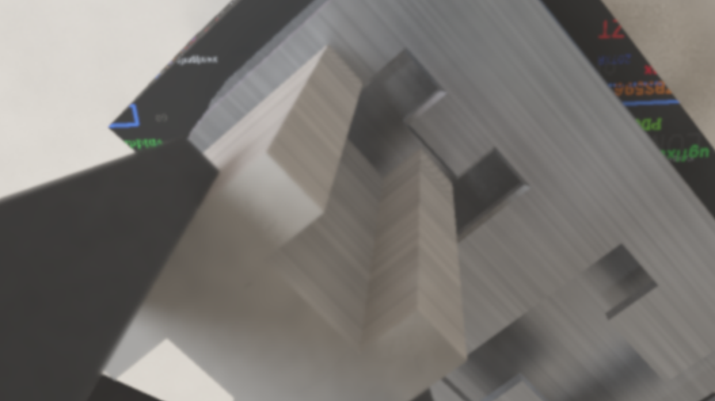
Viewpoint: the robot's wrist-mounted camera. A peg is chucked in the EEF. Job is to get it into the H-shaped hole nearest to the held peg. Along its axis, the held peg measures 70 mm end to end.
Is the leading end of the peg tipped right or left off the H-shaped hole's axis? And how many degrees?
3 deg right

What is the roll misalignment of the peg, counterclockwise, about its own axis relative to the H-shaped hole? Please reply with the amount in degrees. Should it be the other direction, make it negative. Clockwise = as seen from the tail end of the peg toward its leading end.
-1

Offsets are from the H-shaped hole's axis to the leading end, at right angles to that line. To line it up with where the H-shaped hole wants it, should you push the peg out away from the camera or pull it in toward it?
Push out

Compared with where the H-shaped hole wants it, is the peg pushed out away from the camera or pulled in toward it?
Pulled in

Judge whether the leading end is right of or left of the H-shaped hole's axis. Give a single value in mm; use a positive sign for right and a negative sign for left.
-17

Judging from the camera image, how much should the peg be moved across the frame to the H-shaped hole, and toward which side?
17 mm toward the right

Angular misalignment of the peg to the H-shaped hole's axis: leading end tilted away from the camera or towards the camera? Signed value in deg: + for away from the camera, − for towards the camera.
+3

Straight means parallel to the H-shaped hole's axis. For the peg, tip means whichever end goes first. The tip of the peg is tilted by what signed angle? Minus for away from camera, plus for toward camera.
-3°

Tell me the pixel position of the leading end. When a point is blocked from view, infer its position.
[322, 172]

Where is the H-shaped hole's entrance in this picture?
[397, 180]

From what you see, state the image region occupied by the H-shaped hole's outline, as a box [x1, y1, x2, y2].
[274, 67, 517, 280]

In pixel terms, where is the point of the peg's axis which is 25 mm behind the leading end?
[307, 217]

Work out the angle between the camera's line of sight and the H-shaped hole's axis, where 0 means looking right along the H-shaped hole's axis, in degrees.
23

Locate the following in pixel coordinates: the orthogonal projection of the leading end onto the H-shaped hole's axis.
[397, 182]

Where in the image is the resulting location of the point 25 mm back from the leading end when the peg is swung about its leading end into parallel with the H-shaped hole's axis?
[313, 222]

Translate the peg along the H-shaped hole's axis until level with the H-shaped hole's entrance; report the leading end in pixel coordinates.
[323, 170]

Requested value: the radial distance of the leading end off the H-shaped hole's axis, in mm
17
